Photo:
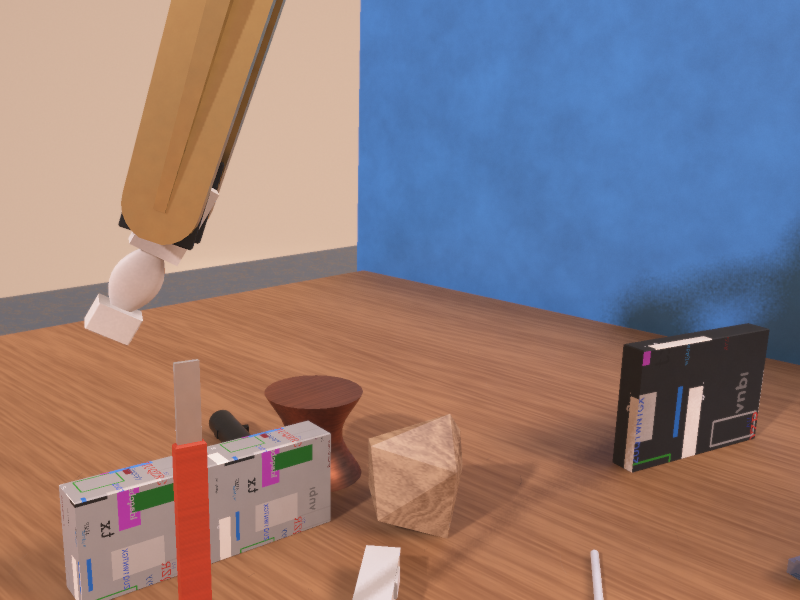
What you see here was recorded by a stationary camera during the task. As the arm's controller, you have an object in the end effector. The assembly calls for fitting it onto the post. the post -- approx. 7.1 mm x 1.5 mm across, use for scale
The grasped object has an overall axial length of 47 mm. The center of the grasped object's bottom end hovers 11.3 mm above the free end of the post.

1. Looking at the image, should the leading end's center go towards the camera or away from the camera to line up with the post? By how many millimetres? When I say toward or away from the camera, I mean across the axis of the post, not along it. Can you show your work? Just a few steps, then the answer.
Leading end at [106, 332], post at [186, 361]
Gap along the axis ≈ 11.3 mm
Pushed straight on, it lands at [108, 373]
Its miss has a component of 6.5 px towards the camera
Scale that way ≈ 1.12 px/mm
Offset = 6.5 / 1.12 = 5.8 mm
=> 5.8 mm away

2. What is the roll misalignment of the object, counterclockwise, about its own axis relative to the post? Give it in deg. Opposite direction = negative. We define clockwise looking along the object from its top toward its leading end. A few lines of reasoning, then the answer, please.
Across its leading end, its midline runs from [83, 323] to [127, 341]
Matched to the post, that would run from [84, 325] to [127, 339]
So it's rolled about 8° clockwise
=> -8

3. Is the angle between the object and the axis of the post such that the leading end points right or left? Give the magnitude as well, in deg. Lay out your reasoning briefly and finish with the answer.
Leading end at [106, 332]
20 mm back along its center line: [142, 269]
If it were straight, that would be at [101, 258]
The difference has a component of 40.9 px right
At about 4.07 px/mm, that's 40.9 / 4.07 = 10.0 mm
Its top leans asin(10.0 / 20) = 30° that way, so its leading end points left
=> 30° left

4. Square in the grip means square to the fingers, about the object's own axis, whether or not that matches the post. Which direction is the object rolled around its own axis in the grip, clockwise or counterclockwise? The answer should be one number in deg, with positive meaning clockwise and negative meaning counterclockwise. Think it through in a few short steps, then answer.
Across its leading end, its midline runs from [83, 323] to [127, 341]
Square in the fingers, that would run from [85, 320] to [126, 344]
So it's rolled about 20° counterclockwise
=> -20

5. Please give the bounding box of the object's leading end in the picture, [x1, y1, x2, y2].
[83, 318, 128, 346]

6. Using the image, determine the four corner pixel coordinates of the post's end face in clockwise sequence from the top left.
[172, 362], [197, 358], [199, 360], [174, 363]

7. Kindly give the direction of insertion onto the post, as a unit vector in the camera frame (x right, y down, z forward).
[-0.03, 0.97, 0.23]

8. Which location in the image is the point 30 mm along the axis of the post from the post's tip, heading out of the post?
[182, 256]

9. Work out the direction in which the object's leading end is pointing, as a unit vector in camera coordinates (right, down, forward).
[-0.54, 0.83, 0.17]

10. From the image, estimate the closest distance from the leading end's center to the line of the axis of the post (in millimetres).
21.3
